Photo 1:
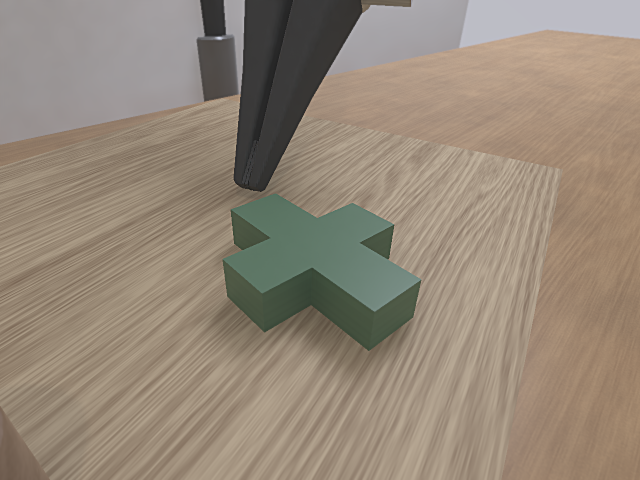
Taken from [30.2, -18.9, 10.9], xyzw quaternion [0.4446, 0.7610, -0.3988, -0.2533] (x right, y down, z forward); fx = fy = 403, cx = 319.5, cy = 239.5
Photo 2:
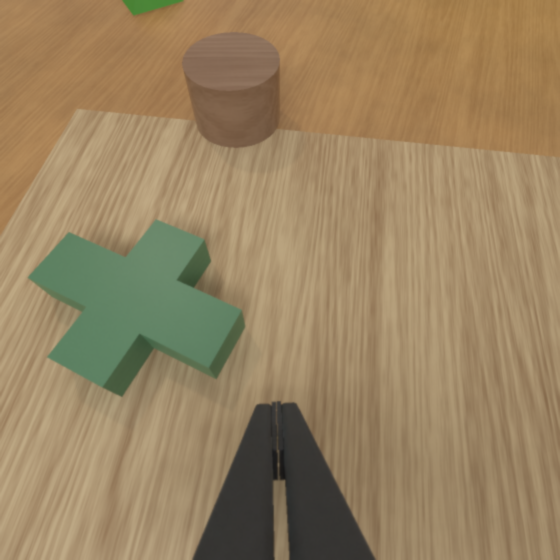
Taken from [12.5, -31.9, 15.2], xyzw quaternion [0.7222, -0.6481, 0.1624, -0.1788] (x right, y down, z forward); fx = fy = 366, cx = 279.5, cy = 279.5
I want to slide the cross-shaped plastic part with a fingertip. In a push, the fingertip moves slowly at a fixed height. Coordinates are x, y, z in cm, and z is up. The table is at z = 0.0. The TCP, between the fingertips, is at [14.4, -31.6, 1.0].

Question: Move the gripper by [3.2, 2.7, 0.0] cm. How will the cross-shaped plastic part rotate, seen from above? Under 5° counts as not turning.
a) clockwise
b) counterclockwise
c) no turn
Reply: b

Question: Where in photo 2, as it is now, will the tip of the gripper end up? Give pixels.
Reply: [219, 324]

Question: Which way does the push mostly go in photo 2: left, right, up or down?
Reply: up

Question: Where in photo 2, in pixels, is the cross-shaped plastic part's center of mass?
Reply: [139, 302]

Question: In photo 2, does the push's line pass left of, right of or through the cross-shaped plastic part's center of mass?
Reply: Right of it
